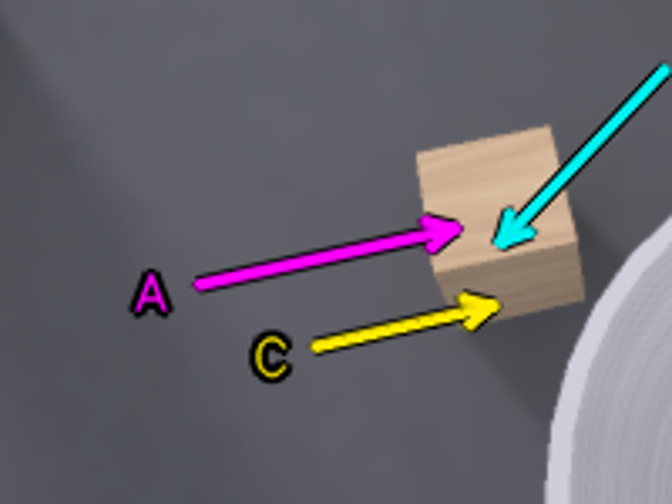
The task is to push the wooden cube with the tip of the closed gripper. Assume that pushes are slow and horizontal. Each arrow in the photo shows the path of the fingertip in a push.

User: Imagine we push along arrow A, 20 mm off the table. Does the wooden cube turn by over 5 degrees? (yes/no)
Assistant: no
